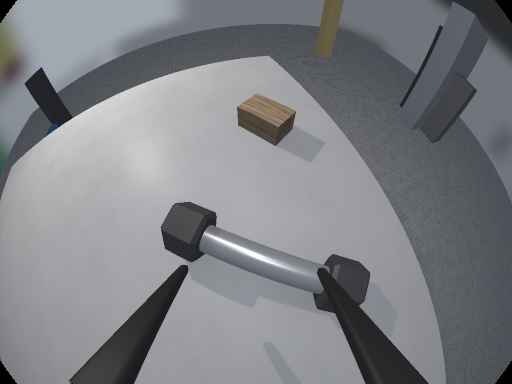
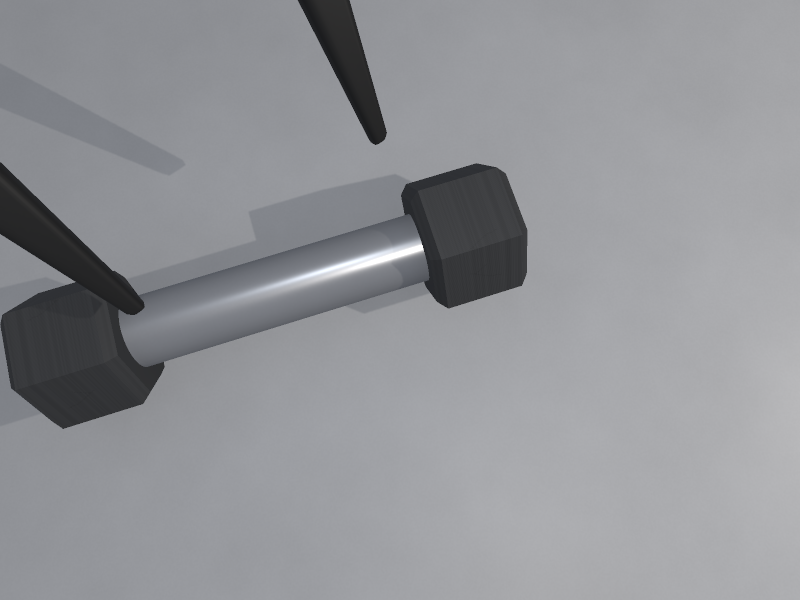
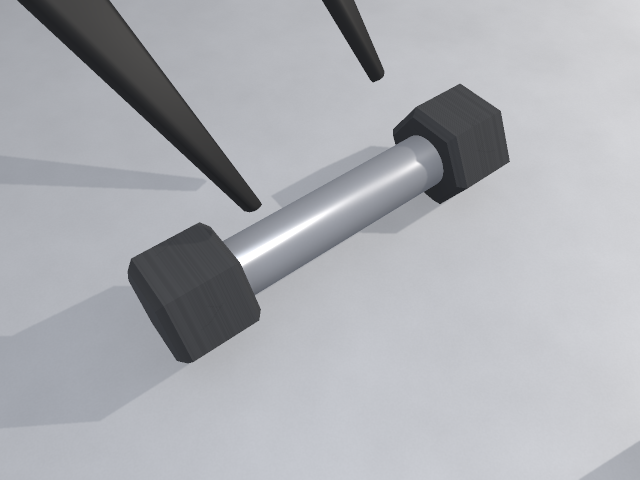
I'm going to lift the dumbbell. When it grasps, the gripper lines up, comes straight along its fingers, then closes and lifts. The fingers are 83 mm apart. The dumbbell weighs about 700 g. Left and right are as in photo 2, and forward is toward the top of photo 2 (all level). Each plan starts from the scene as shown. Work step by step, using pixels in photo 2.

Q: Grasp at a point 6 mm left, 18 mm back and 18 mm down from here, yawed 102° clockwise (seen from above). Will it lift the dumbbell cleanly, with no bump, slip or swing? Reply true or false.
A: Open fingertips: [205, 185] and [303, 412]
Their height above the table: 32 mm
Way in: clear.
The fingers overlap it by 4 mm from their tips.
They meet a corner or a slope.
That's too steep for friction to hold.
Answer: false

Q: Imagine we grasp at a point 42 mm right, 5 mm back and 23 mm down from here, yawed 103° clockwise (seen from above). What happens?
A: Open fingertips: [353, 154] and [455, 370]
Their height above the table: 27 mm
Way in: clear.
The fingers overlap it by 22 mm from their tips.
They meet a corner or a slope.
That's too steep for friction to hold.
Answer: It slips out of the fingers as they lift.

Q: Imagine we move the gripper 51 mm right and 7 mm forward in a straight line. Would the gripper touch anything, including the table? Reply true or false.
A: Path of the gripper's tip: [261, 221] to [431, 199]
Height above the table: 49 mm to 49 mm
Nothing is in the way.
Answer: false

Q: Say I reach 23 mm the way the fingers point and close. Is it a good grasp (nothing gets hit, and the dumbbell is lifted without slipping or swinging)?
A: Open fingertips: [193, 351] and [401, 200]
Their height above the table: 32 mm
Way in: a finger hits the dumbbell at [411, 193].
Answer: No

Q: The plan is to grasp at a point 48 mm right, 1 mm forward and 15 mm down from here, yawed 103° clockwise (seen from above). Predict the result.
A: Open fingertips: [369, 126] and [477, 348]
Their height above the table: 35 mm
Way in: clear.
The fingers overlap it by 11 mm from their tips.
They meet a corner or a slope.
That's too steep for friction to hold.
Answer: It slips out of the fingers as they lift.

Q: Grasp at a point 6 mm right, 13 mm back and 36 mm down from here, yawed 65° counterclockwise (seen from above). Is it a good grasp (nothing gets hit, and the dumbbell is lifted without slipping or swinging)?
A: Open fingertips: [279, 185] and [321, 407]
Their height above the table: 13 mm
Way in: clear.
The fingers overlap it by 28 mm from their tips.
Width at the pads: 23 mm
Once gripped, the pads press on it about 5° from head-on.
Weight: about 700 g
Center of mass: [279, 289]
The pads can hold that.
Answer: Yes.

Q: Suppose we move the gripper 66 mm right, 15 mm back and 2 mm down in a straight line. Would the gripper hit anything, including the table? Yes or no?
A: Path of the gripper's tip: [261, 221] to [482, 270]
Height above the table: 49 mm to 48 mm
Nothing is in the way.
Answer: No

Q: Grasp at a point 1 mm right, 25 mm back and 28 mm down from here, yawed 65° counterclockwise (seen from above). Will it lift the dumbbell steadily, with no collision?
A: Open fingertips: [260, 207] and [303, 444]
Their height above the table: 22 mm
Way in: clear.
The fingers overlap it by 17 mm from their tips.
Width at the pads: 23 mm
Once gripped, the pads press on it about 5° from head-on.
Weight: about 700 g
Center of mass: [279, 289]
The pads can hold that.
Answer: Yes
